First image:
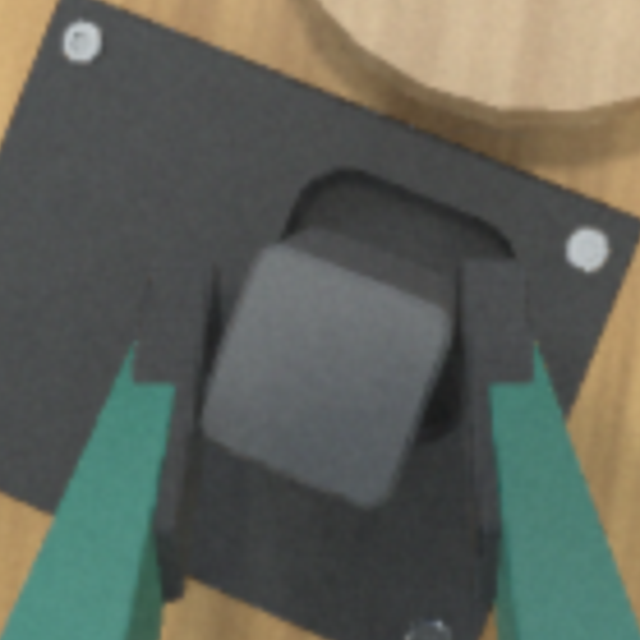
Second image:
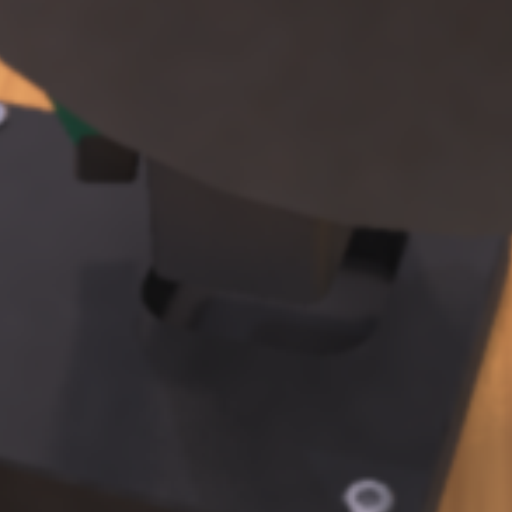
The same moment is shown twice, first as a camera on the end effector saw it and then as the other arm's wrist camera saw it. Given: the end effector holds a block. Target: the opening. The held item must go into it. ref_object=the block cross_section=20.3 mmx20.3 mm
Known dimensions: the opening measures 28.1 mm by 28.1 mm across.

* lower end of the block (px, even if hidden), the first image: (354, 334)
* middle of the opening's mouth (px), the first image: (380, 305)
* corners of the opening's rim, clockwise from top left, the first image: (315, 150), (535, 241), (446, 463), (227, 369)
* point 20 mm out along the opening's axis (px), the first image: (361, 329)
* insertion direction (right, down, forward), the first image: [0.10, 0.04, 0.99]
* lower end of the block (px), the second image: (259, 239)
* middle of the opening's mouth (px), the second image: (277, 261)
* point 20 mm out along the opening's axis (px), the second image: (276, 127)
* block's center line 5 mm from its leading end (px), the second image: (258, 206)
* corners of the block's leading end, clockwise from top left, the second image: (206, 176), (358, 202), (317, 308), (154, 277)
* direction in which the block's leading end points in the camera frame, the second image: [0.00, 0.80, 0.60]
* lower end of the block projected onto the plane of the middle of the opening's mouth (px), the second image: (259, 277)
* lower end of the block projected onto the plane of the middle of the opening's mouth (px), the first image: (360, 327)
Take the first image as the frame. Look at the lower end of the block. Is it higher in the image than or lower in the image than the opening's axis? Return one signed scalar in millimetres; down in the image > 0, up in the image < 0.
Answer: 3
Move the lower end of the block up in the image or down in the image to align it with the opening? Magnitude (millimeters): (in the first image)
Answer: up, 3 mm
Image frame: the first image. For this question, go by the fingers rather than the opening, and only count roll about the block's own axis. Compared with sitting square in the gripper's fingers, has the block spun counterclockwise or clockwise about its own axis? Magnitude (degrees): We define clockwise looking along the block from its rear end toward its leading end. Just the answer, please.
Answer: clockwise, 21°
